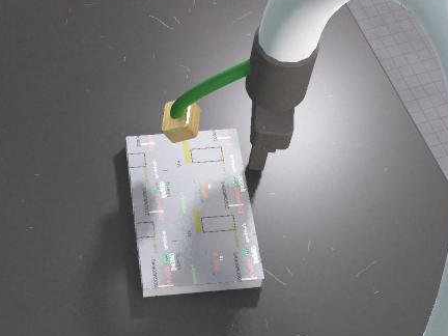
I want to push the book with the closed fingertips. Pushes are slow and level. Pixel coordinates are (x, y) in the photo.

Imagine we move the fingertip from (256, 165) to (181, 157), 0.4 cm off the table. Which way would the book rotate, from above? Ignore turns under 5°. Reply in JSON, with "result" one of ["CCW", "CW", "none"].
{"result": "CCW"}
